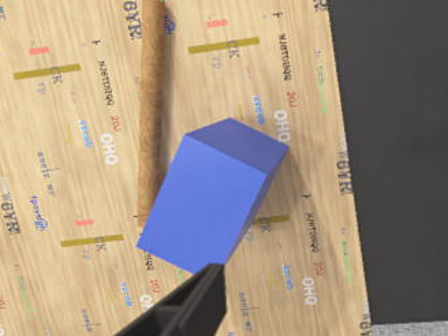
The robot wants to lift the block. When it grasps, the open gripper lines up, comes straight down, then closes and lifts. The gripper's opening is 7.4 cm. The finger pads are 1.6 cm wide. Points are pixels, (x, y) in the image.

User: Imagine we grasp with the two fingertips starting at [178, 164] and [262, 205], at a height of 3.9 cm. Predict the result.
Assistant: It's held firmly, and lifts cleanly.
